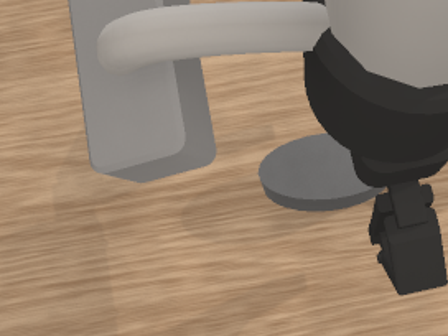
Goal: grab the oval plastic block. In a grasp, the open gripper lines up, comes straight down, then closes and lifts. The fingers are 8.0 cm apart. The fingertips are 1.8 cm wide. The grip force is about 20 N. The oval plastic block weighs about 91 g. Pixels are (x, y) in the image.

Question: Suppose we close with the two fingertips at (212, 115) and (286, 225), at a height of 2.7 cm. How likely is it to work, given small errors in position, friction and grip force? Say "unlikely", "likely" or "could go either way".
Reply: unlikely
